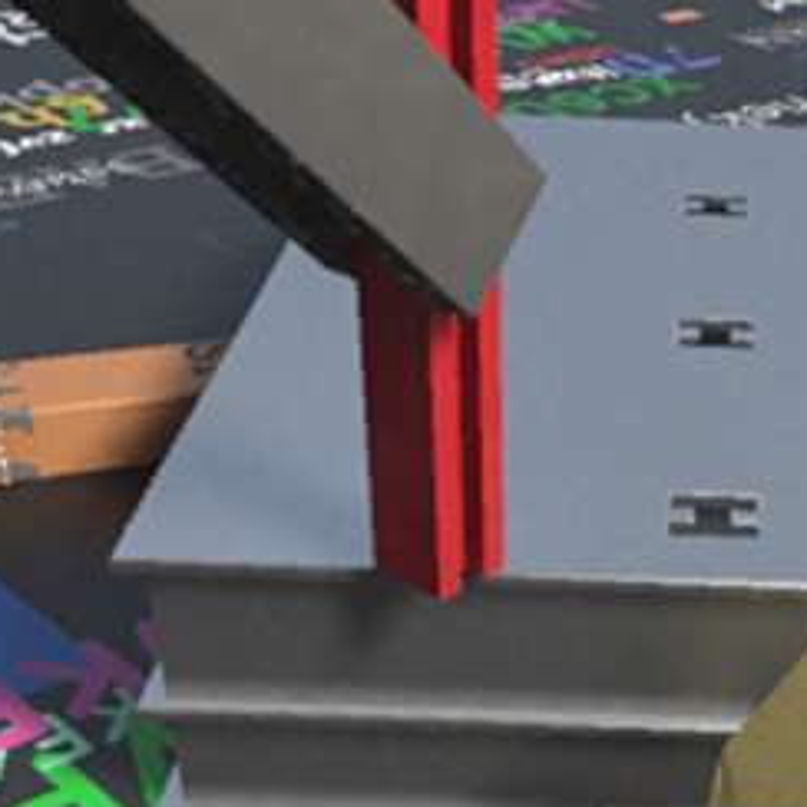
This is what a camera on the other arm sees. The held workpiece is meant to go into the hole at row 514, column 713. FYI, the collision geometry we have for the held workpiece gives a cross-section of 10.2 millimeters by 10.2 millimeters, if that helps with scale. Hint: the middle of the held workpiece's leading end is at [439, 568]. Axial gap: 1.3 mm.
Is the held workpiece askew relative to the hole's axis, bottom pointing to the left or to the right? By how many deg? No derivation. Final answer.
0.9 degrees left
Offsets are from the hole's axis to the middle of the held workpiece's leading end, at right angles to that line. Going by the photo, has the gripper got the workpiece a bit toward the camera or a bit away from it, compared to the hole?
A bit toward the camera, 16.0 mm.
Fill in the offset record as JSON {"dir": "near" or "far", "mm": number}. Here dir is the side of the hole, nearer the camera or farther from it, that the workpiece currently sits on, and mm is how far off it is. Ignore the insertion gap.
{"dir": "near", "mm": 16.0}
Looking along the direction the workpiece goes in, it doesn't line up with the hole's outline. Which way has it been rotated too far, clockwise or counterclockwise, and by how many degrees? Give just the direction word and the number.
clockwise 36.9
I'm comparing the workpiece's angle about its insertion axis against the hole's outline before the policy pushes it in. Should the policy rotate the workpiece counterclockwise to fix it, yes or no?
Yes.
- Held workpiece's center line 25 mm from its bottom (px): [431, 354]
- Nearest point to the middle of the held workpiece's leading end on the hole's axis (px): [713, 504]
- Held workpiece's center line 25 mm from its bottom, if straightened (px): [427, 355]
